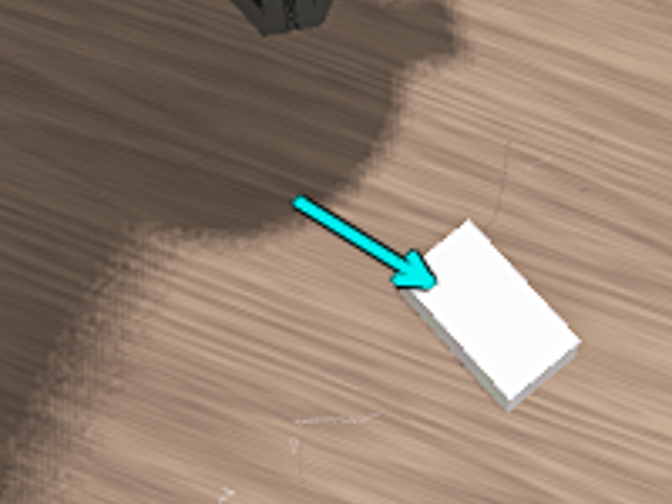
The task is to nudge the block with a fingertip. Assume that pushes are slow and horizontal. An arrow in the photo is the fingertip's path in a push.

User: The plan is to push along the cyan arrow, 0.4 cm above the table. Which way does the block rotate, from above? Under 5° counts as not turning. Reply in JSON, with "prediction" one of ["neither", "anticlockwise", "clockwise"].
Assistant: {"prediction": "neither"}
